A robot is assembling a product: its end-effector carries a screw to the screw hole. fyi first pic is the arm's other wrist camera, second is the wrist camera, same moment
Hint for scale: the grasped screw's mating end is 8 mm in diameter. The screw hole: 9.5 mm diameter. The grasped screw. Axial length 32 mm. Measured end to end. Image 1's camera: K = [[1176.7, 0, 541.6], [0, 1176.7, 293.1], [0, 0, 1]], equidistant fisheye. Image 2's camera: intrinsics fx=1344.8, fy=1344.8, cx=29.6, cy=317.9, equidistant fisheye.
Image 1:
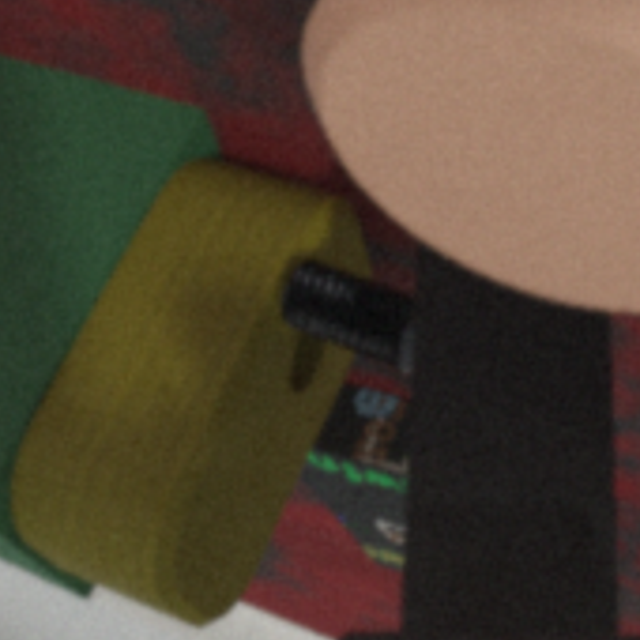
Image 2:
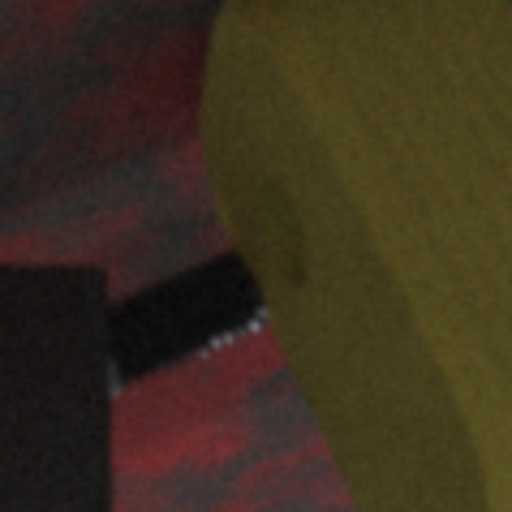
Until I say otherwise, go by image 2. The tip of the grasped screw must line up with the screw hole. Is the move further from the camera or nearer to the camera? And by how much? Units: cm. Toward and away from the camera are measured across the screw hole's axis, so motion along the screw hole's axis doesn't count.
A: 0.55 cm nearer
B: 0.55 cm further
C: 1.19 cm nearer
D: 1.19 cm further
C

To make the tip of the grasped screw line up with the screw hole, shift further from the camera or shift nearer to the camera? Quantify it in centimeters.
nearer, 1.19 cm

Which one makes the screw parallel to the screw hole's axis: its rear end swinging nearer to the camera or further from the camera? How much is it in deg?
nearer, 2°

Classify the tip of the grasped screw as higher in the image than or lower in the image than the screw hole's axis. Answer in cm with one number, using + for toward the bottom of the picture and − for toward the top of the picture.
0.36

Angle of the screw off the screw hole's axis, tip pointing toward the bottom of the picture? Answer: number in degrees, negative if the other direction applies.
-6
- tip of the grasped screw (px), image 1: (299, 292)
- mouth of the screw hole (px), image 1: (309, 355)
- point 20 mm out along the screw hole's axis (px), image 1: (469, 408)
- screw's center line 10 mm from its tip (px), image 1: (379, 322)
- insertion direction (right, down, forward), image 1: [-0.94, -0.28, 0.17]
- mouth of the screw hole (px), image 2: (282, 231)
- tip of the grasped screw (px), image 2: (248, 287)
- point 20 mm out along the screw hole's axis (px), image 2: (50, 304)
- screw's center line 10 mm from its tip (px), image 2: (148, 331)
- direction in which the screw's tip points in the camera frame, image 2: [0.91, -0.40, 0.11]
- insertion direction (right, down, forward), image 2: [0.94, -0.30, 0.14]
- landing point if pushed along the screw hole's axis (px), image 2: (253, 285)
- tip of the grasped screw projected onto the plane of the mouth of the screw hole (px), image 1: (294, 290)

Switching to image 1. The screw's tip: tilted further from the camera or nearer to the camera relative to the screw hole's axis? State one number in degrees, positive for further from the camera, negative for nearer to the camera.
6

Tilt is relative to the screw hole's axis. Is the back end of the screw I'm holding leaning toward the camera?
Yes.

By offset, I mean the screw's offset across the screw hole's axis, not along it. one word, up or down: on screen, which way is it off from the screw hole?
up

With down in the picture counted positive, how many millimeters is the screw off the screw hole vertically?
-6.3 mm
